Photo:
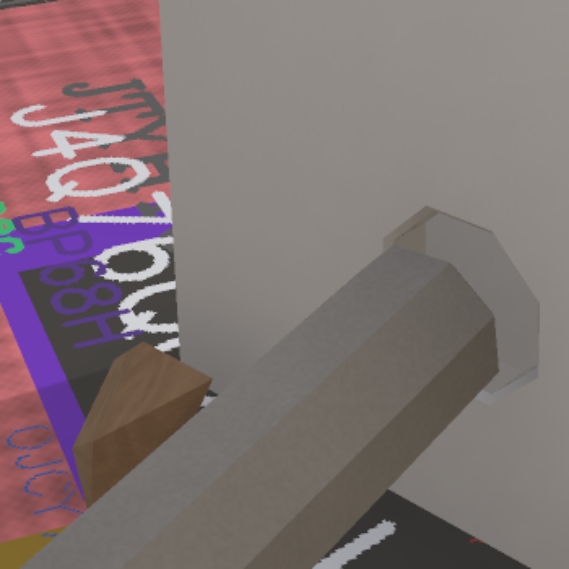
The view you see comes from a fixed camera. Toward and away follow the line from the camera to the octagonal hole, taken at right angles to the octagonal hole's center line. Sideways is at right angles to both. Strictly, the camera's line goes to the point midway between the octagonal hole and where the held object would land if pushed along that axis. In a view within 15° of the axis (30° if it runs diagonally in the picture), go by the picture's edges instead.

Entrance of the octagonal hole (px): (458, 305)
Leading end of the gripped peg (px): (433, 315)
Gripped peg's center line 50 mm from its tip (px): (175, 561)
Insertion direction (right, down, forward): [0.70, -0.26, 0.66]
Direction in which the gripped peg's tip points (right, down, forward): [0.63, -0.38, 0.68]
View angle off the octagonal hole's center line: 47°
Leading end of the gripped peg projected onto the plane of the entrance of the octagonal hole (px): (452, 303)
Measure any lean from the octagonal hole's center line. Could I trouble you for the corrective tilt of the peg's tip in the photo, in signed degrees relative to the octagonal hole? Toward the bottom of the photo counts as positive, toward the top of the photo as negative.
+8°
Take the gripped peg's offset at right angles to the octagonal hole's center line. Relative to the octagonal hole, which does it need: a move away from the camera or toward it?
toward
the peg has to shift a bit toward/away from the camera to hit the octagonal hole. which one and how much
toward, 0.7 mm
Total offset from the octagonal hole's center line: 0.9 mm
